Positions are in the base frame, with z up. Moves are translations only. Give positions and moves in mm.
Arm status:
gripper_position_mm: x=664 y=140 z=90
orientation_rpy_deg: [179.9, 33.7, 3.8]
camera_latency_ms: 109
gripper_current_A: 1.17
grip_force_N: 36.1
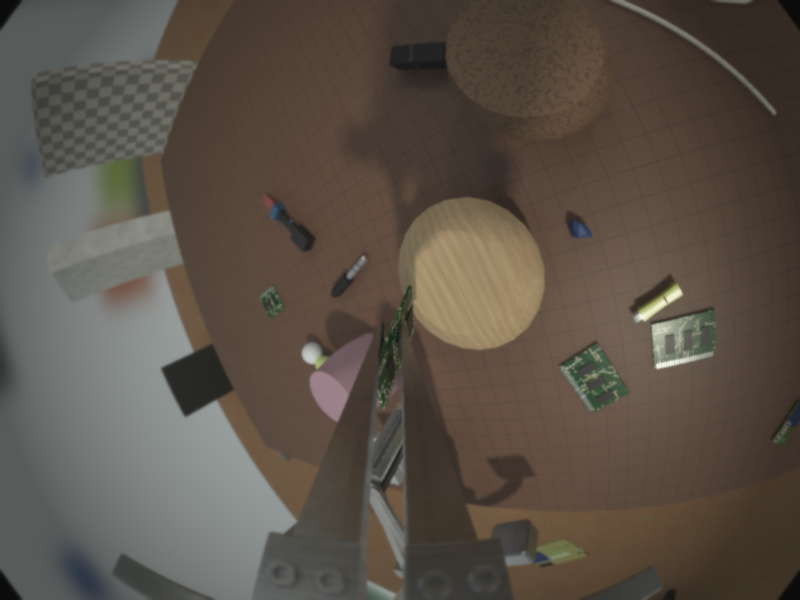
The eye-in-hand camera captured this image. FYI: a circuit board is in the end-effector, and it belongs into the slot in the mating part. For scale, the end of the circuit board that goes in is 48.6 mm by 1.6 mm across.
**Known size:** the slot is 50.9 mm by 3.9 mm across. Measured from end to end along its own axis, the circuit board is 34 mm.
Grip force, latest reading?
36.1 N
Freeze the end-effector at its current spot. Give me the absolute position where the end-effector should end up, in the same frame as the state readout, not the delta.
x=664 y=140 z=90
